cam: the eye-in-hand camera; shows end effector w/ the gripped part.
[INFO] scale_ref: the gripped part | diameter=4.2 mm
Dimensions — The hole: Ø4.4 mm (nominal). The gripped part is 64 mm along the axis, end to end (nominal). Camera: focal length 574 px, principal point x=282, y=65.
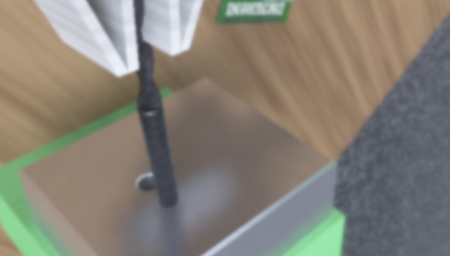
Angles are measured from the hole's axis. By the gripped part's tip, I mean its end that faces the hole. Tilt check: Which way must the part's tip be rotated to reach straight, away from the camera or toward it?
The tip must be rotated 12° toward the camera.
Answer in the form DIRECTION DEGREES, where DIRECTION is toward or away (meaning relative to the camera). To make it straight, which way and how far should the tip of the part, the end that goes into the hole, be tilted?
toward 12
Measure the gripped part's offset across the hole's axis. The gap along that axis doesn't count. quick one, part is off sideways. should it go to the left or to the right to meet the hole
to the left
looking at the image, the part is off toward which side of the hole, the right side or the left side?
the right side
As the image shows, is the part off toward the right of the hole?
Yes
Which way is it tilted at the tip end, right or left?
right
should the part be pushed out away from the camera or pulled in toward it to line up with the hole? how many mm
pushed out away from the camera, 6.3 mm
